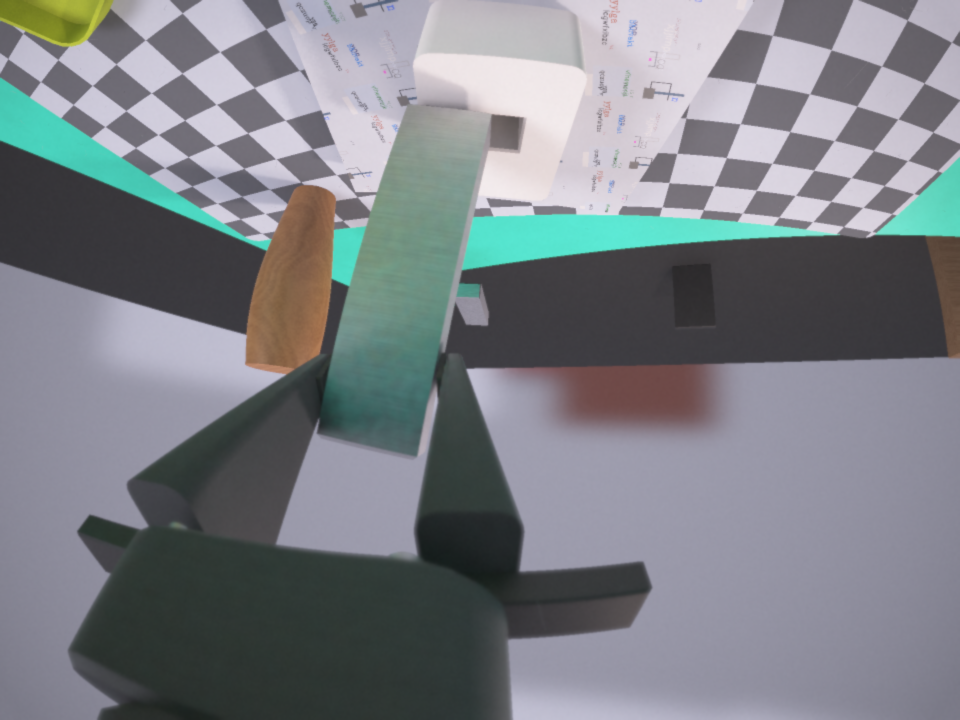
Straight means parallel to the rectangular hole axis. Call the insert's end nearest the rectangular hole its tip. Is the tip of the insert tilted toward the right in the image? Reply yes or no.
yes
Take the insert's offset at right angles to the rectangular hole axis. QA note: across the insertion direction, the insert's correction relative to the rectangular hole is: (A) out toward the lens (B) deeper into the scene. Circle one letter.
B
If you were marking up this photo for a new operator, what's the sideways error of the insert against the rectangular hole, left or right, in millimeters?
Left, 10.8 mm
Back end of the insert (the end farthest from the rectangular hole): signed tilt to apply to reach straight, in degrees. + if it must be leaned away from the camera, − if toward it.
-3°
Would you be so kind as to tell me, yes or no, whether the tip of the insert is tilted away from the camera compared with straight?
No
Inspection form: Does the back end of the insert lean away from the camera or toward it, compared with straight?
The back end leans 3° away from the camera.
